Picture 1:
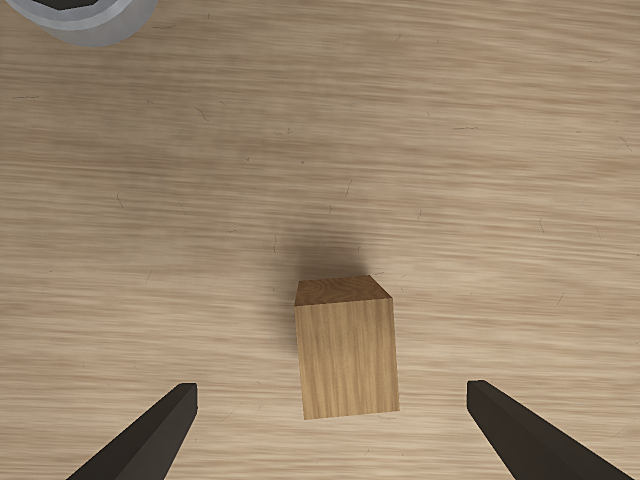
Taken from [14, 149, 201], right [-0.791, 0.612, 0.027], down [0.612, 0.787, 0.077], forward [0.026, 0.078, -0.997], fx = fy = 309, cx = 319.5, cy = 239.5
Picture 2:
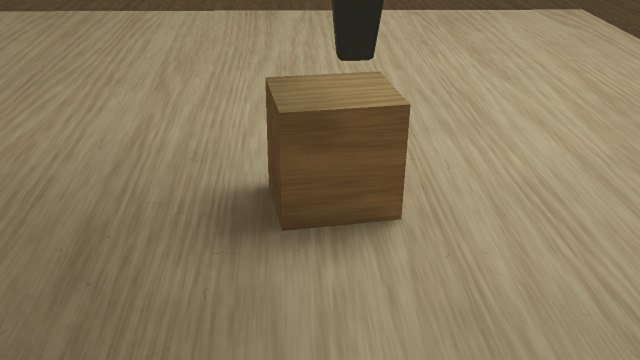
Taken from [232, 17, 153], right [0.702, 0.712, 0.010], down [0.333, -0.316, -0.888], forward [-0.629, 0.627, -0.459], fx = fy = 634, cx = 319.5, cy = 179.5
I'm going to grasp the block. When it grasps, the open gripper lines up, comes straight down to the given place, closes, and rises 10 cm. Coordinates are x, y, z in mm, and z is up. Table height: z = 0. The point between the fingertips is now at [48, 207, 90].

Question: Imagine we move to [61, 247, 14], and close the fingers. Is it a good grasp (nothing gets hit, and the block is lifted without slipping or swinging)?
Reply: No.

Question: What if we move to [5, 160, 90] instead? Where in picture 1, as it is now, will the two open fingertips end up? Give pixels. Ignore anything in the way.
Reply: [207, 223] and [488, 224]
